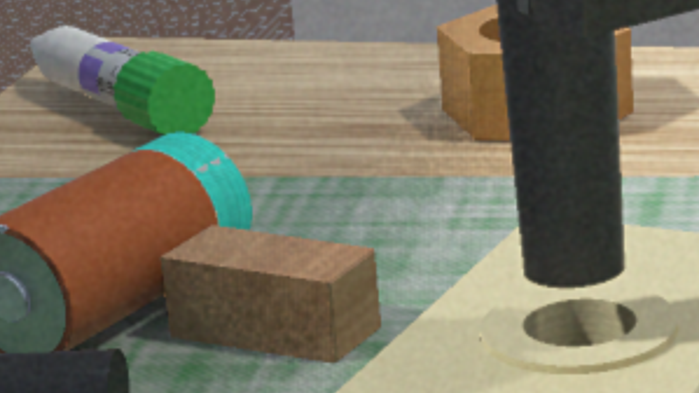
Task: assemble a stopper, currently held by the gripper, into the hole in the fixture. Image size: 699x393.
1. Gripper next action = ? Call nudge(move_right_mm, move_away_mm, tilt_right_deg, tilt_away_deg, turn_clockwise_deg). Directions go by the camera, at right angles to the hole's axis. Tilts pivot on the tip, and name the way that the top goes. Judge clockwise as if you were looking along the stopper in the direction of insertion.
nudge(0.3, 1.6, 1, -2, 0)
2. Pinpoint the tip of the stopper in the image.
(574, 269)
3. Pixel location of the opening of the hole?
(579, 322)
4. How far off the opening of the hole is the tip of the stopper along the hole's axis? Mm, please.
7.5 mm
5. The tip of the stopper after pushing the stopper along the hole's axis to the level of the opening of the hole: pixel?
(577, 328)
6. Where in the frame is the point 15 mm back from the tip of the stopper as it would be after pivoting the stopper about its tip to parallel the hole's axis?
(568, 146)
